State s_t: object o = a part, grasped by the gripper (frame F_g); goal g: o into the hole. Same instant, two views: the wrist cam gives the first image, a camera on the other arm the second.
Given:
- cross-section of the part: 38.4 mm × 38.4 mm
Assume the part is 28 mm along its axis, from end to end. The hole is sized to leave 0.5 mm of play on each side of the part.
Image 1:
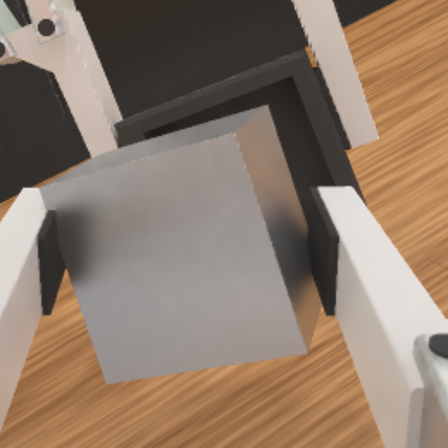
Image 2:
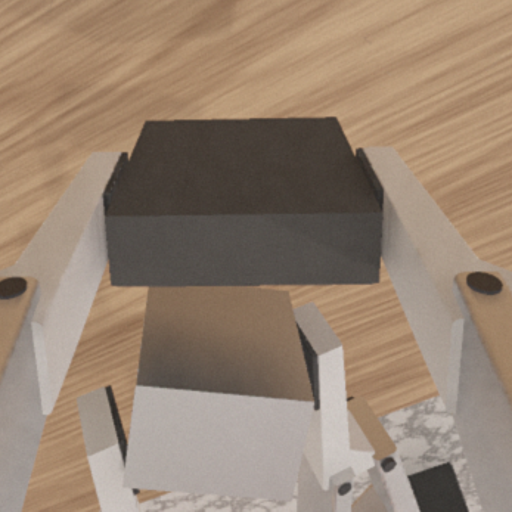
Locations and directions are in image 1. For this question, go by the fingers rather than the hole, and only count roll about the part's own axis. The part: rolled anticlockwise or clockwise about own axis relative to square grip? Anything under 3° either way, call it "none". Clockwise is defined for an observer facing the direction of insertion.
Anticlockwise
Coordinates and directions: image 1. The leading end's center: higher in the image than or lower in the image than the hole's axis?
Lower
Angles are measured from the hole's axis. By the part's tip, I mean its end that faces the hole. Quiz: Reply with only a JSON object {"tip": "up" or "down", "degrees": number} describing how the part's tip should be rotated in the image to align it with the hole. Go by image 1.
{"tip": "down", "degrees": 4.0}
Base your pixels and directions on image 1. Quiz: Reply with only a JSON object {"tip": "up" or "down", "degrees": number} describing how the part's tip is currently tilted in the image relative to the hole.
{"tip": "up", "degrees": 4.0}
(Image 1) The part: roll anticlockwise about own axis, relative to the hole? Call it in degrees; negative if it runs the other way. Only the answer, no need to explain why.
-3.5
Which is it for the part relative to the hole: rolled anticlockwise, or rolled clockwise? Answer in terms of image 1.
Clockwise
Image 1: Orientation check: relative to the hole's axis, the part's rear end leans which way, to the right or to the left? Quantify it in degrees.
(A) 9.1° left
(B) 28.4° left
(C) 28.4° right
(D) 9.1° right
A
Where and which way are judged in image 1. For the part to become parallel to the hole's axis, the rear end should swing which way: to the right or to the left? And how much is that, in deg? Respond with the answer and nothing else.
Right, 9.1°
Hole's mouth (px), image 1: (245, 179)
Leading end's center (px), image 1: (209, 217)
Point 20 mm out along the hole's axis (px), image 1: (239, 197)
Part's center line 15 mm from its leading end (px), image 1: (188, 241)
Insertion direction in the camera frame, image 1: [0.19, -0.09, 0.98]
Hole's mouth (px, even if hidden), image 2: (245, 225)
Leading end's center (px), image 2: (222, 331)
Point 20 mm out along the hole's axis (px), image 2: (247, 300)
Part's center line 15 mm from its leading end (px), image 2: (213, 382)
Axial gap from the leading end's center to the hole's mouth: 29 mm
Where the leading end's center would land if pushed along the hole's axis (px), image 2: (218, 225)
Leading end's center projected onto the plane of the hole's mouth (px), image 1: (222, 188)
